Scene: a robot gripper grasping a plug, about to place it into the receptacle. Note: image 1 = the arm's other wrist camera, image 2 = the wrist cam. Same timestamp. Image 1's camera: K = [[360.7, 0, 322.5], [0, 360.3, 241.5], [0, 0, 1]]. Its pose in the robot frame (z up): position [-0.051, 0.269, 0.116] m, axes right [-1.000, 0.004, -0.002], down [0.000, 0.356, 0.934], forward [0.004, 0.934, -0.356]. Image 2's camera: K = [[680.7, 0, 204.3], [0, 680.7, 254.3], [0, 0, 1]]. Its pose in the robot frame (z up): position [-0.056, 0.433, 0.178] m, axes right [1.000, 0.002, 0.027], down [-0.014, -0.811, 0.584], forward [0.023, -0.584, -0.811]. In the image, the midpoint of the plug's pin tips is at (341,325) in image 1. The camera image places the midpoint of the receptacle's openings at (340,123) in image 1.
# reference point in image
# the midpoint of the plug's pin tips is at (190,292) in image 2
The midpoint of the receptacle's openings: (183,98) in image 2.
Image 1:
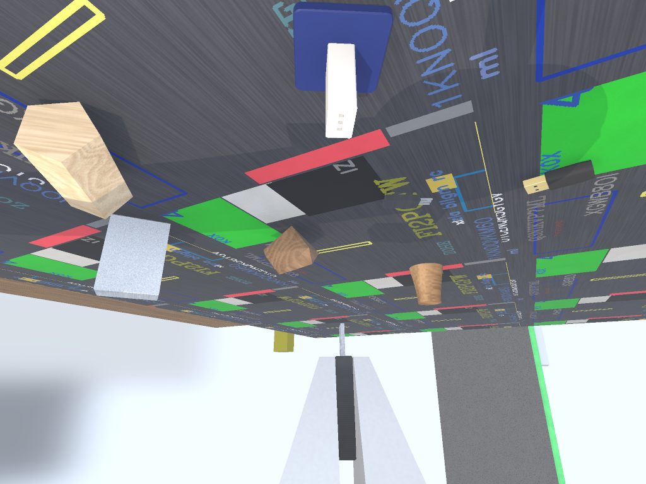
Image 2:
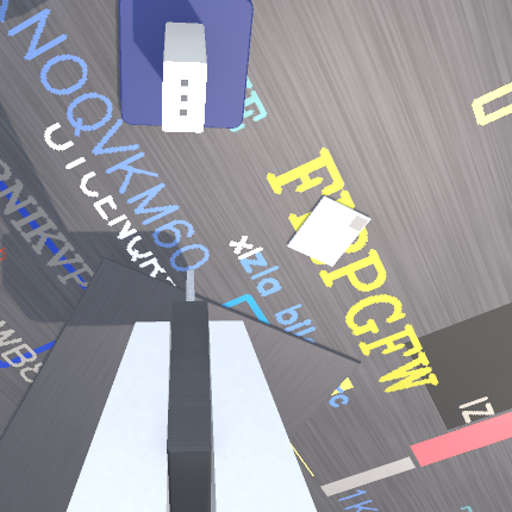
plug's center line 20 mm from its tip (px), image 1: (343,403)
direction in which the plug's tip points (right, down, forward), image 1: [-0.01, -0.93, 0.36]
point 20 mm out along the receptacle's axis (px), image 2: (184,137)
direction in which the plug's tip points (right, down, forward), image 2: [-0.01, -0.58, 0.81]
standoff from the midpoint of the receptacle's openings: 70 mm
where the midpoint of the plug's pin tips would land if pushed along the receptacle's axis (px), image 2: (187,98)
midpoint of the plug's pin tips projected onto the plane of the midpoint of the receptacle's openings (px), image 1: (338,122)
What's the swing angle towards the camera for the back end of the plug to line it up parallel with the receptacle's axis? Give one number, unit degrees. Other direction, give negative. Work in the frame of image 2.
-0.1
